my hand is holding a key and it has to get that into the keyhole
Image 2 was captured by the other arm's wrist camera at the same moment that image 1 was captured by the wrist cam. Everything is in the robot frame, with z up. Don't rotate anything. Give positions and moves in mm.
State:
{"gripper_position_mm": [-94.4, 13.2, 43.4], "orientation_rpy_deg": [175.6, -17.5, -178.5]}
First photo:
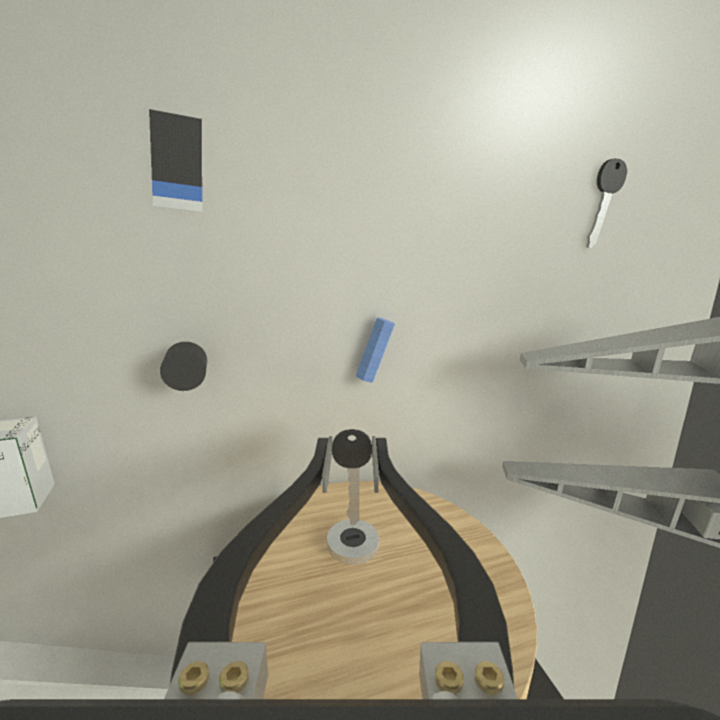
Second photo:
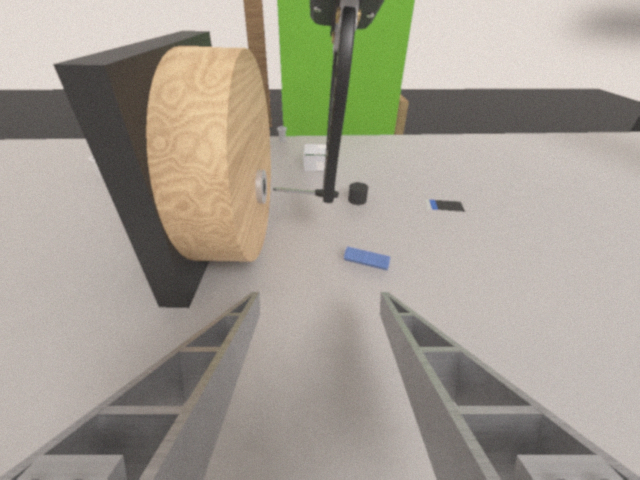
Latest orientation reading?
[175.6, -17.5, -178.5]
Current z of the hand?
43.4 mm
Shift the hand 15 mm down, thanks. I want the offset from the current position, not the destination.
[0.0, 0.0, -15.0]
